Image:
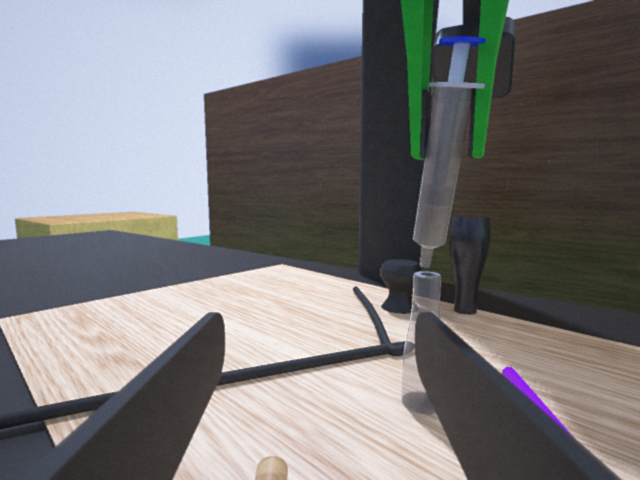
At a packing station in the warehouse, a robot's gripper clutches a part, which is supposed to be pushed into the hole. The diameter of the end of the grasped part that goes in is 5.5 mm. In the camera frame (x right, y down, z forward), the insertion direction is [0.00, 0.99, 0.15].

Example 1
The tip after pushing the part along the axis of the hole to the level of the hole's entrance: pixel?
[424, 271]
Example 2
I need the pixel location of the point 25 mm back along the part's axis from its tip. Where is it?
[433, 214]
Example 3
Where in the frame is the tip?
[424, 265]
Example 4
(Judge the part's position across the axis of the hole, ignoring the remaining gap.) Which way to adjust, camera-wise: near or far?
Near.
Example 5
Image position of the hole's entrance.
[427, 274]
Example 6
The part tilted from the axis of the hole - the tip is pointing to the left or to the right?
Left
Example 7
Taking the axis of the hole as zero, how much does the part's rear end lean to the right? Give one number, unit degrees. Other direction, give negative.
6
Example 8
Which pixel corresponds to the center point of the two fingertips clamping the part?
[447, 157]
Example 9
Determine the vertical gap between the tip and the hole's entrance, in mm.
3
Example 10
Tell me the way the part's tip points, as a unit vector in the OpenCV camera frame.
[-0.05, 0.93, 0.37]
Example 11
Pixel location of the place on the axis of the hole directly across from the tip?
[427, 268]
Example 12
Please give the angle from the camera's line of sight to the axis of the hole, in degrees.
77
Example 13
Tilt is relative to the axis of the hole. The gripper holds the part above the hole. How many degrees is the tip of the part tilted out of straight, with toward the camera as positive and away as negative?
-12°
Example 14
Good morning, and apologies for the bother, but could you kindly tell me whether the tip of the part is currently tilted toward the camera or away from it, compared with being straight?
Away
